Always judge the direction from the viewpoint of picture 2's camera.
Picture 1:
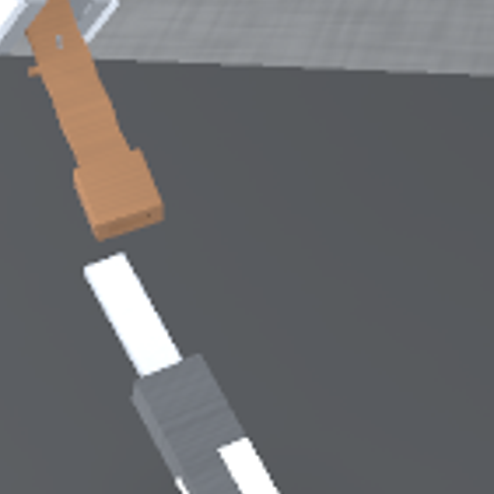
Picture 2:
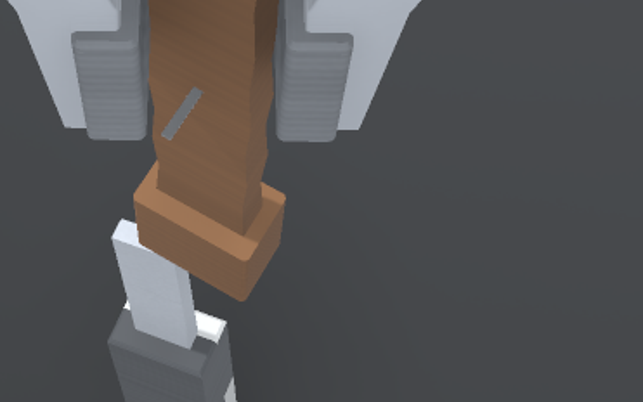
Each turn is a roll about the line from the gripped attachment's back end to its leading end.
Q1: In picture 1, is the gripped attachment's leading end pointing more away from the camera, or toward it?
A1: toward
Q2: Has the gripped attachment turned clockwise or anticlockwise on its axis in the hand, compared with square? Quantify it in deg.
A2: 30.3° clockwise
